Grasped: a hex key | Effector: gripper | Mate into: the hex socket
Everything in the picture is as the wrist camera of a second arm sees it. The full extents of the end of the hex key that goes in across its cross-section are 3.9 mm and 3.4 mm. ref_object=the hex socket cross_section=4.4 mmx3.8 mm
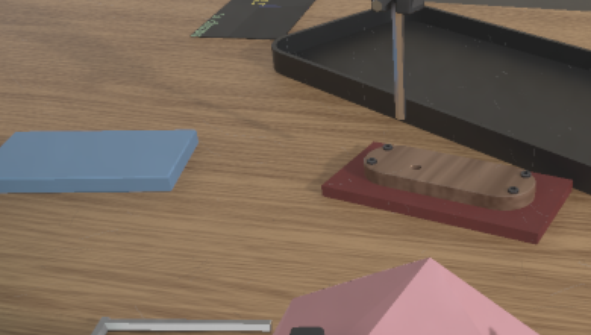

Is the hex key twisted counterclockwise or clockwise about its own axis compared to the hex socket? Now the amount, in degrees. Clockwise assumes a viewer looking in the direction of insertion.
Hard to tell from this view: probably between 9° clockwise and 57° counterclockwise. I'd look again from closer, or from another side.

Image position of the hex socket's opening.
[416, 167]

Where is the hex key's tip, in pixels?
[401, 118]

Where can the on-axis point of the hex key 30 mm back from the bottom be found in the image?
[398, 42]

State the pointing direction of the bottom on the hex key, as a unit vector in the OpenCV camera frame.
[-0.01, 0.80, 0.60]

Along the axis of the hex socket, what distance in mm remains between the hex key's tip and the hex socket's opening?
18.4 mm

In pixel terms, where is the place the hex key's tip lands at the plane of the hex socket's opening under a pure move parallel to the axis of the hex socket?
[402, 162]
